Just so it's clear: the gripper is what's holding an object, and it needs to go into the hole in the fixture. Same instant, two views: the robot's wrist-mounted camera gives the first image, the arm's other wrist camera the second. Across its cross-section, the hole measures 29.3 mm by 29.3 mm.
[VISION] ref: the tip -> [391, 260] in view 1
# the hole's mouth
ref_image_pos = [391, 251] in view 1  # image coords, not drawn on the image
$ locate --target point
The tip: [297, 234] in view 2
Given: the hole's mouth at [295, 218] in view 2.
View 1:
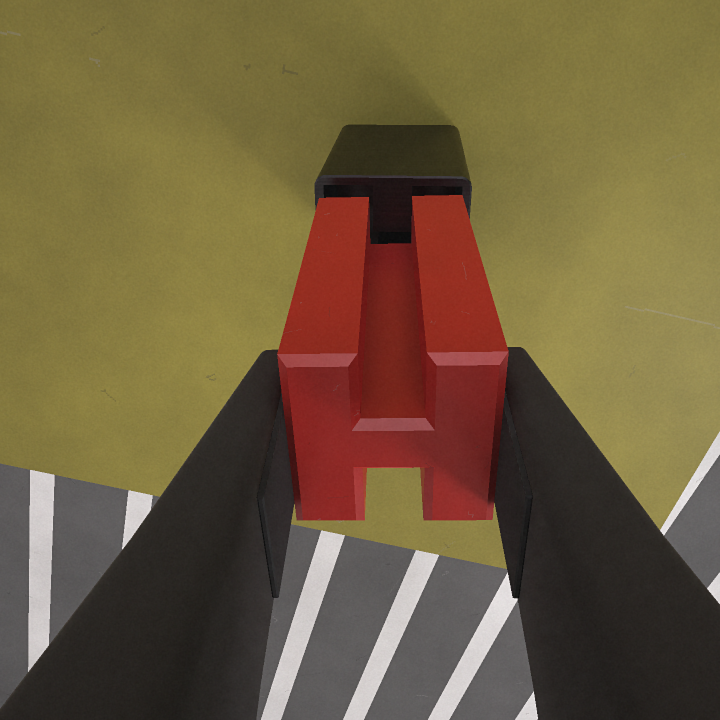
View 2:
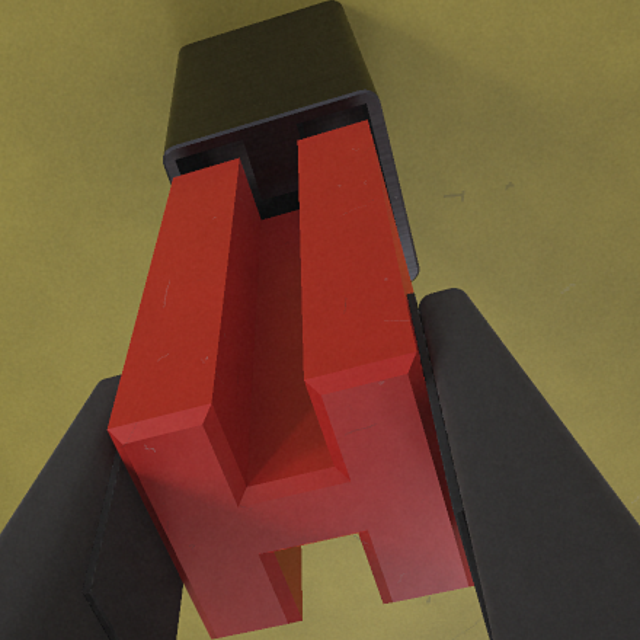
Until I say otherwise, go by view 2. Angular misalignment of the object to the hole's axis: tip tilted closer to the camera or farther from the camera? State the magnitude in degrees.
1.4° farther
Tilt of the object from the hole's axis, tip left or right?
Right
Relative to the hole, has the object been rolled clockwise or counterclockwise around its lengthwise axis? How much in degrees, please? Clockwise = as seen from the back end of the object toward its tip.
1.2° counterclockwise
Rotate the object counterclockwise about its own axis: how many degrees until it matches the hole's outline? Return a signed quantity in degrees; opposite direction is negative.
-1.2
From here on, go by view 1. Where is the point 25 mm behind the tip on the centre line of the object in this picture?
[391, 315]
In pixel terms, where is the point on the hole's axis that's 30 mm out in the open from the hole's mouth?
[385, 310]
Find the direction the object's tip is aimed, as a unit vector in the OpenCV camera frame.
[0.03, -0.53, 0.85]
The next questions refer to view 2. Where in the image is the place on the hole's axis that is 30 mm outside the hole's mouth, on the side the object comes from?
[309, 319]
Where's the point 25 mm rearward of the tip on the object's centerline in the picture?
[299, 317]
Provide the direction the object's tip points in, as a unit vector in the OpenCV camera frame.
[0.03, -0.53, 0.85]
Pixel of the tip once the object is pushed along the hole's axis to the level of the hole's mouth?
[295, 219]
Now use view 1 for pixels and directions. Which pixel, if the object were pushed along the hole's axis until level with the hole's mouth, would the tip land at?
[392, 251]
